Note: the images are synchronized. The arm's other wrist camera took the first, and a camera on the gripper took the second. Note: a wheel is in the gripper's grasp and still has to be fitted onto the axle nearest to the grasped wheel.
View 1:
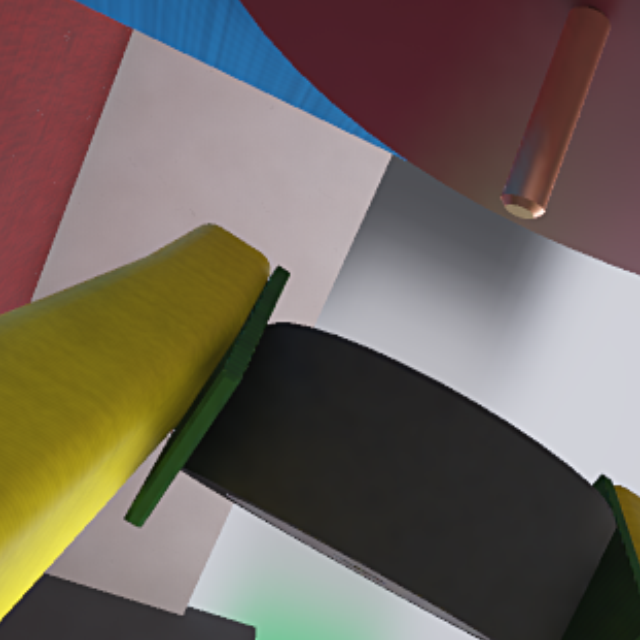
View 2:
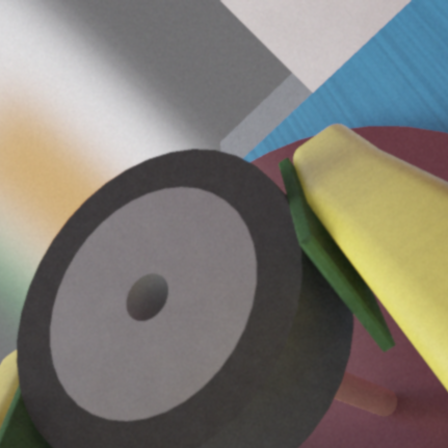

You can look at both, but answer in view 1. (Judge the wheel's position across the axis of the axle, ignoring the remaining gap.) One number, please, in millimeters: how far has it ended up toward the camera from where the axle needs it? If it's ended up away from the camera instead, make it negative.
+2.0 mm

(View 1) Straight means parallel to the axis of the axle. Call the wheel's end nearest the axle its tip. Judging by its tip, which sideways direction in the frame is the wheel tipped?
Right

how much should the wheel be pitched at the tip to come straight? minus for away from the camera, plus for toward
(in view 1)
+5°

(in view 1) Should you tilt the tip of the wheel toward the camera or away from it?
toward
